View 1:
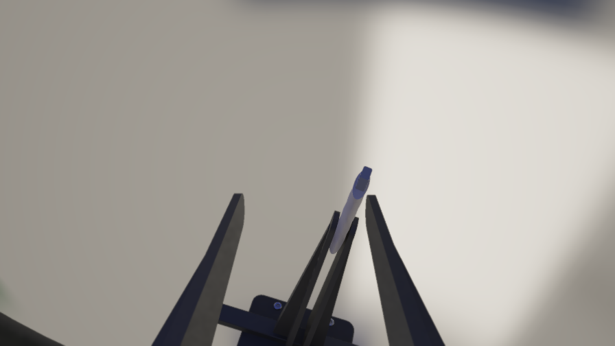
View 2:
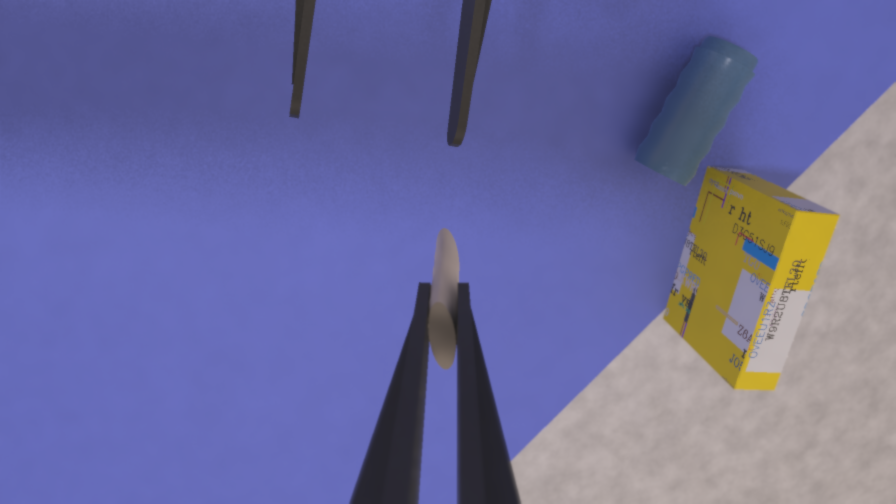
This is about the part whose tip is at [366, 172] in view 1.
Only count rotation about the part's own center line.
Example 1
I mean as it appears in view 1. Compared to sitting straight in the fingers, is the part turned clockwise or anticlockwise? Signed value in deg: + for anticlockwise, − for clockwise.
-7
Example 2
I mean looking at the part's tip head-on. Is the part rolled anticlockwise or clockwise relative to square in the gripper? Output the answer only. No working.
clockwise
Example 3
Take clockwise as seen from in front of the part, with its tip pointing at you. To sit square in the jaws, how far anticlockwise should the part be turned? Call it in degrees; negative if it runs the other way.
+7
